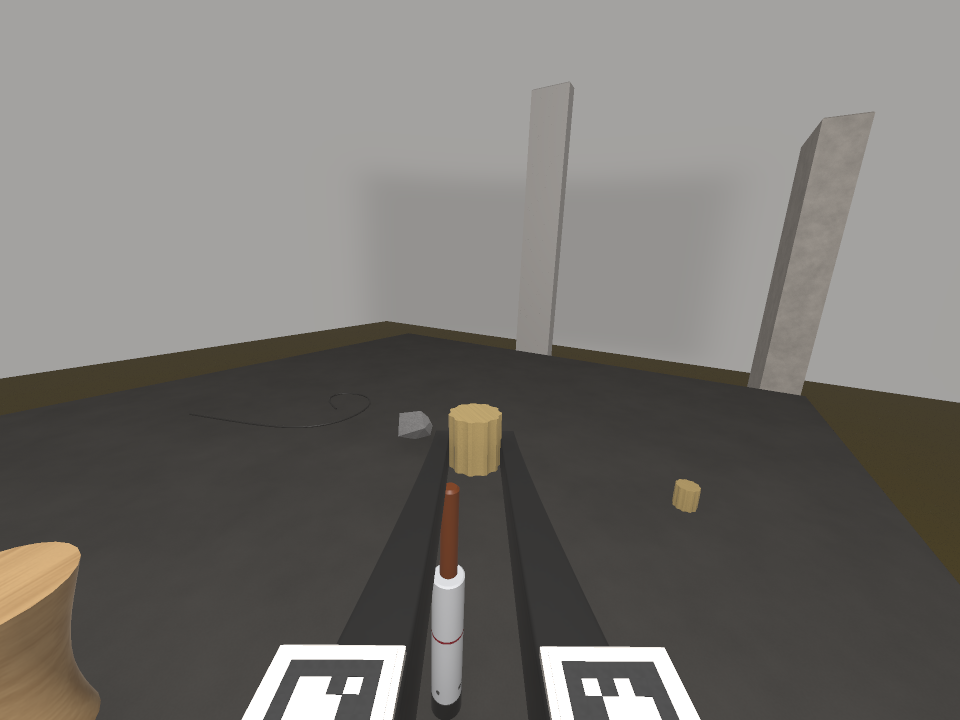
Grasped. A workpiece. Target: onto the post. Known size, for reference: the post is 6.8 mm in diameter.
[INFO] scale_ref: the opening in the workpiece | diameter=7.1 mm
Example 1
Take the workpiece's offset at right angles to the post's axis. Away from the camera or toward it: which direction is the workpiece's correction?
Away from the camera.
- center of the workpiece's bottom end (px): (474, 462)
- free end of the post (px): (450, 486)
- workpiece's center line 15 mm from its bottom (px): (475, 421)
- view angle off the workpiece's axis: 61°
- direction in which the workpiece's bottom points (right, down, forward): [-0.01, 0.97, 0.23]
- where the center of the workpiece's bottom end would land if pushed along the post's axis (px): (473, 489)
